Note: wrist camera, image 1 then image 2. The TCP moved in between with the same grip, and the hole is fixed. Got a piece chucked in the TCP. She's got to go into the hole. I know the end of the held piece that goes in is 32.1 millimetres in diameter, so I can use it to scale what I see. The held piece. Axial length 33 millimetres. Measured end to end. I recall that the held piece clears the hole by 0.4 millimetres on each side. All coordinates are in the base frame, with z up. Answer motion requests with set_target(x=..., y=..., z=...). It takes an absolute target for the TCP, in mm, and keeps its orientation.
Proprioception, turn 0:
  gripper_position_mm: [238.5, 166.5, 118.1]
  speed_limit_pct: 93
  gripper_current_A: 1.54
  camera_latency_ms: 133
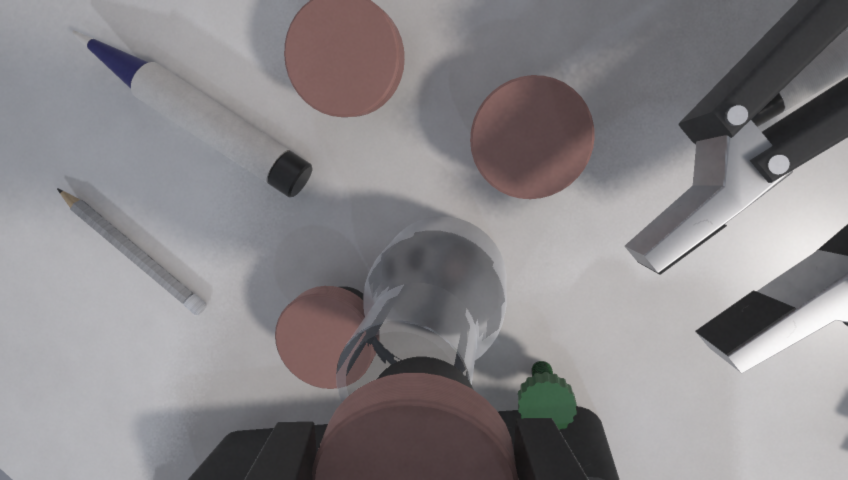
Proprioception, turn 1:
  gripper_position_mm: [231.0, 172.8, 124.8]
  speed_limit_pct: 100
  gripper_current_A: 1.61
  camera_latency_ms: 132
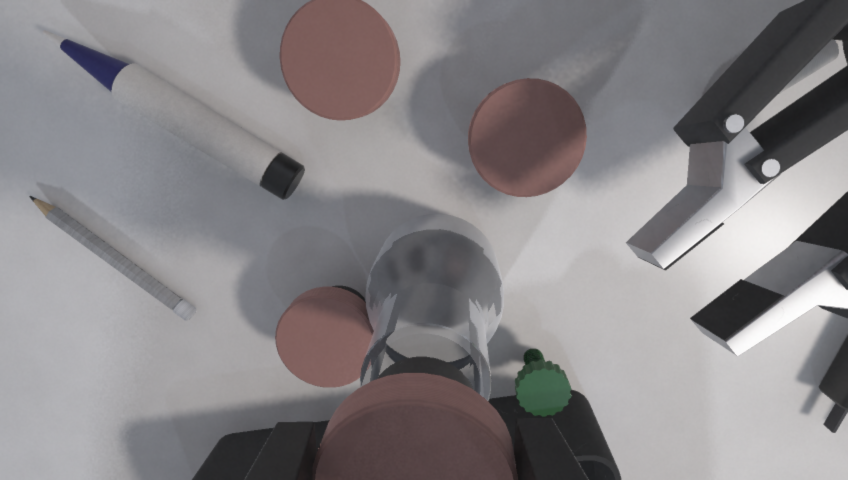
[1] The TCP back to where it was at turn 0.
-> set_target(x=238.5, y=166.5, z=118.1)

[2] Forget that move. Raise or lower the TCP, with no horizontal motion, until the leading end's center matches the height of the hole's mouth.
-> set_target(x=231.0, y=172.8, z=114.5)

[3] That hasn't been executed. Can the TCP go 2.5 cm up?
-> set_target(x=231.0, y=172.8, z=149.8)
